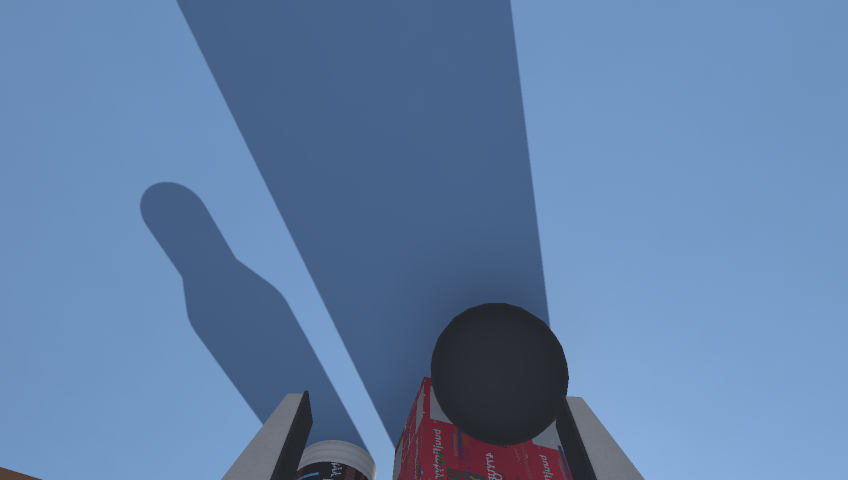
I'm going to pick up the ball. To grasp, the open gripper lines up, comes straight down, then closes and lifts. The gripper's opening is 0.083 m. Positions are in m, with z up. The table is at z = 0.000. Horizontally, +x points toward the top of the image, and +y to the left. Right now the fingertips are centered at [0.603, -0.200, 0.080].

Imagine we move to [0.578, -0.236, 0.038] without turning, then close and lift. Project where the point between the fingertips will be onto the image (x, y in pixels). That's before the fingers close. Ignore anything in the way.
[512, 381]

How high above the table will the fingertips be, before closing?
0.038 m

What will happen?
It's held firmly, and lifts cleanly.
